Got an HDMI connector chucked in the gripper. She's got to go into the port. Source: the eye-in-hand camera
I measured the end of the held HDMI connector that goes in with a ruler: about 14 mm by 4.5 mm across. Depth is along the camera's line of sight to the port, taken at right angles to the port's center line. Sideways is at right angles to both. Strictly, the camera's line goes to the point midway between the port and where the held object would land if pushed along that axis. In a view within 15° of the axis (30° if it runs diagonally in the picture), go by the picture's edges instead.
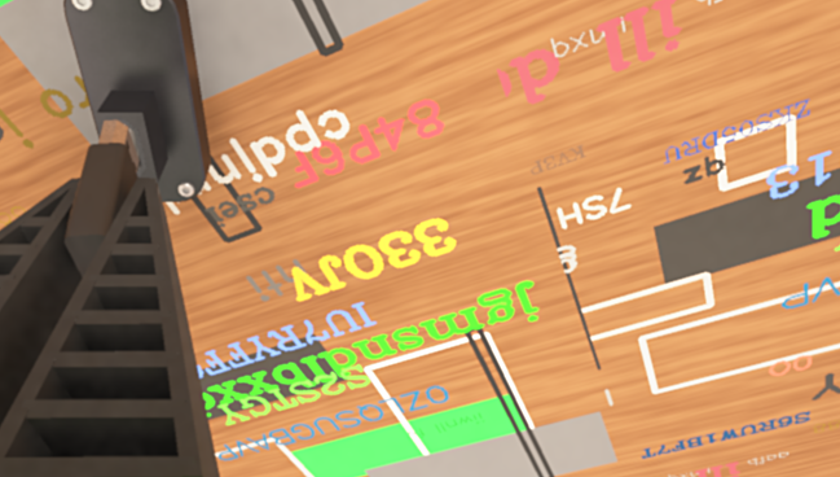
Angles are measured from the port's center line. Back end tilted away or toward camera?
away
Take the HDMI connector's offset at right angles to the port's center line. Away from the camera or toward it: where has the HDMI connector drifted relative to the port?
Toward it
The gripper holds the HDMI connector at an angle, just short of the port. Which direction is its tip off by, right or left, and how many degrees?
Left, 10 degrees
